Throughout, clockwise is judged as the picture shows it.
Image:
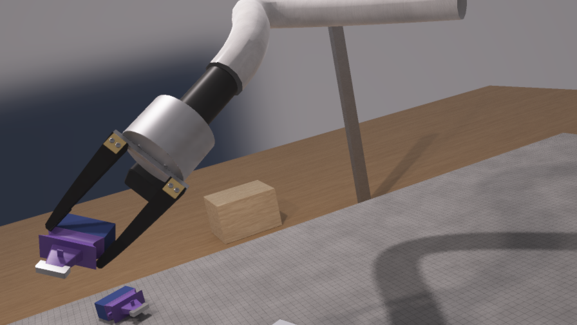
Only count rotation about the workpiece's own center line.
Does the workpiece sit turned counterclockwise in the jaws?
Yes
